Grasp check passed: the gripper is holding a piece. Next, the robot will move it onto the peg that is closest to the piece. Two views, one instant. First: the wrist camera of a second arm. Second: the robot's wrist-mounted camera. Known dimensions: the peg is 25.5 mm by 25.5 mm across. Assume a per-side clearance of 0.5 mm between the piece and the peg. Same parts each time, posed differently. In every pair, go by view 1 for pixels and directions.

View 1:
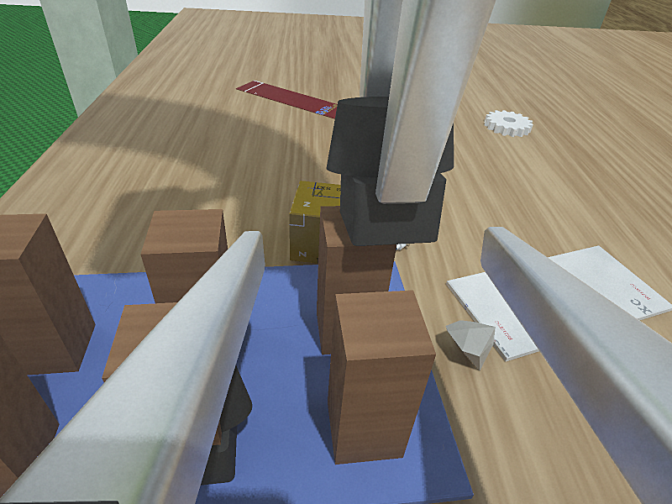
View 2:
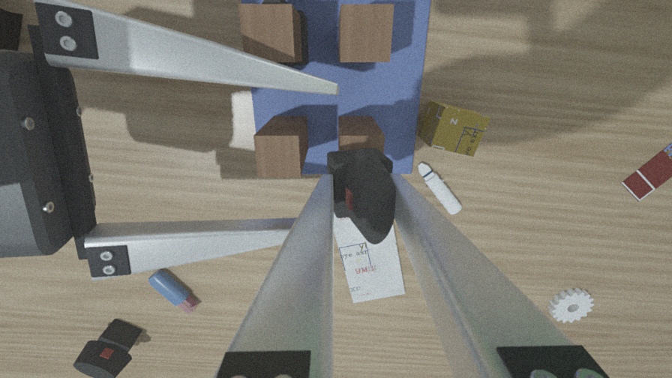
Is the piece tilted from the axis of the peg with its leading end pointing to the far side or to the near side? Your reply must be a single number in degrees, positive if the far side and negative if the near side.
-11

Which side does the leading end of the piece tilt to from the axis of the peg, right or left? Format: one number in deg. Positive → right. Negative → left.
3

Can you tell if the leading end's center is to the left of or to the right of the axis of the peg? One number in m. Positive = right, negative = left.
0.011
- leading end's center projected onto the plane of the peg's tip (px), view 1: (384, 231)
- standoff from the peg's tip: 0.003 m

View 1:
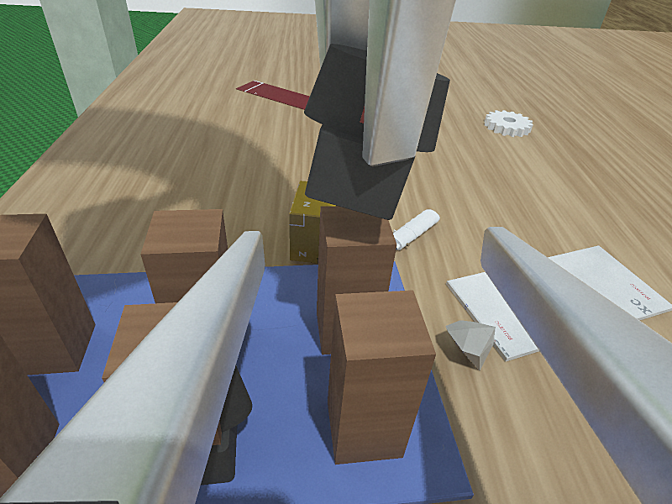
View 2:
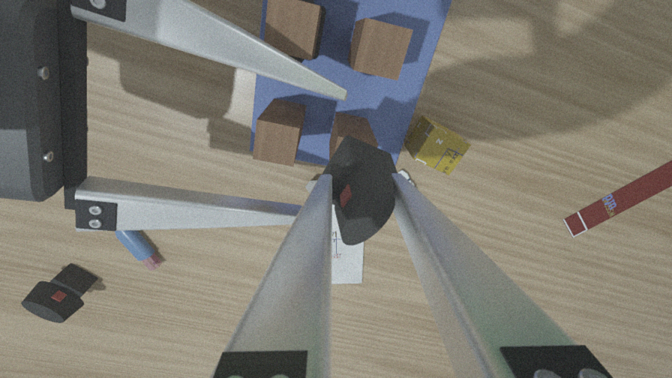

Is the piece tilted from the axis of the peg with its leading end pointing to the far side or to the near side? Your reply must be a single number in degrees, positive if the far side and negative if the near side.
-8

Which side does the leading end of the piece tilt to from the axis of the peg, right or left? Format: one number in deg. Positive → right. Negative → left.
-11

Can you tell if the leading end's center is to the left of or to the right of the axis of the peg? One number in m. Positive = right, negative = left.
-0.003
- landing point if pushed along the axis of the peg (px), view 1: (348, 225)
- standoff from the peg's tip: 0.016 m

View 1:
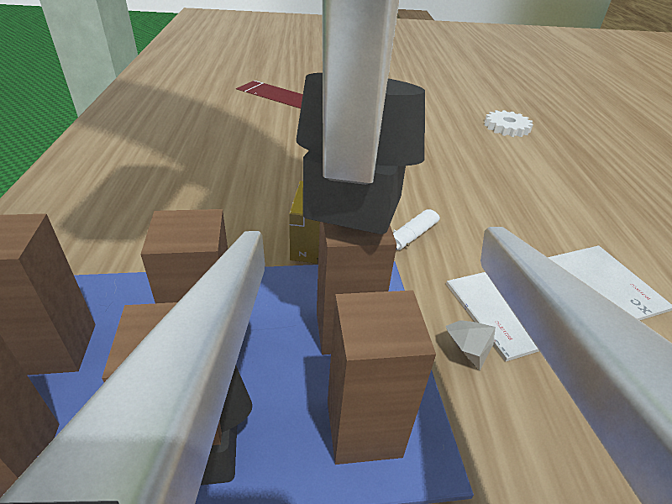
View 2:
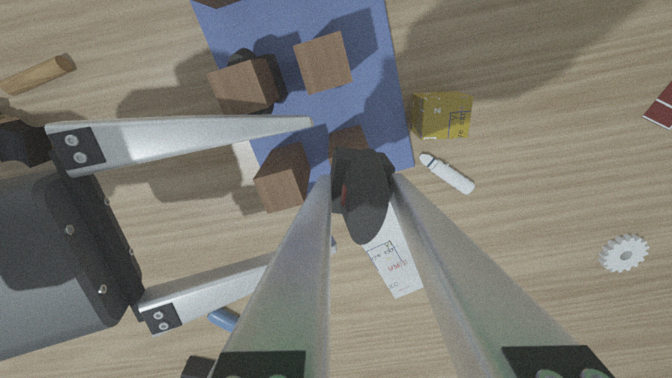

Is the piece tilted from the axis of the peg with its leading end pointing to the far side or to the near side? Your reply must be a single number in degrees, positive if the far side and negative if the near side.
-3

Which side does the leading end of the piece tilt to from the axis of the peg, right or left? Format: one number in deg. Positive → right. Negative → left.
1

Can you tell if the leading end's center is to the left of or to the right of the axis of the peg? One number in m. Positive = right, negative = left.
-0.002
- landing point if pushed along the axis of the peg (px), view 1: (352, 222)
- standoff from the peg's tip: 0.008 m

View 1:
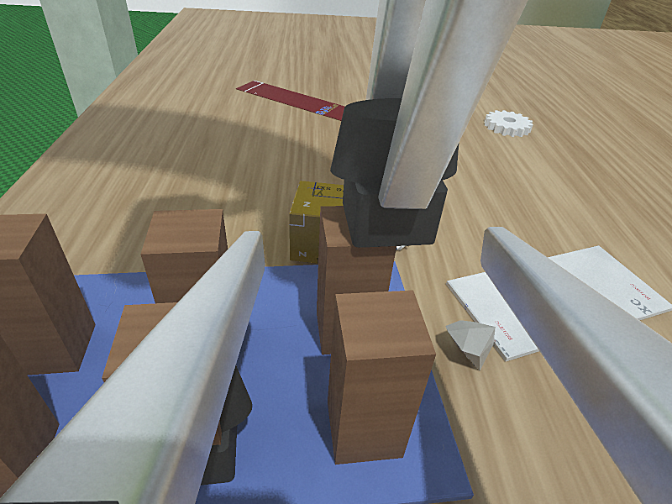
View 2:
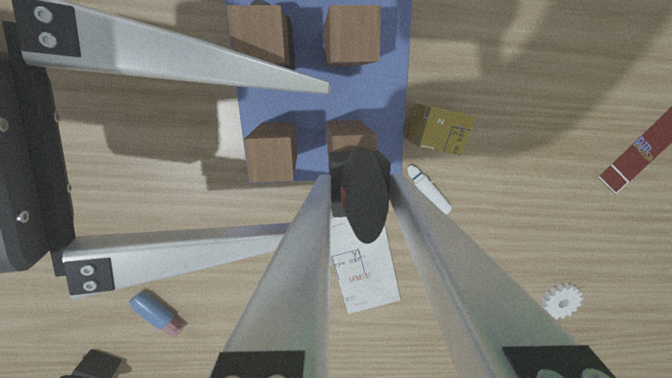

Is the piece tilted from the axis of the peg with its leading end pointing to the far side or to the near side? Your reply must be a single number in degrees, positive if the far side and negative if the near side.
0

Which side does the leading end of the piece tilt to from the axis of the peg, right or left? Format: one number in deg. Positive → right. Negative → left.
0

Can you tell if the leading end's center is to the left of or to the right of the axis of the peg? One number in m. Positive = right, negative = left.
0.011
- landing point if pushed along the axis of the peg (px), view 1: (385, 223)
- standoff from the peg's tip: 0.001 m
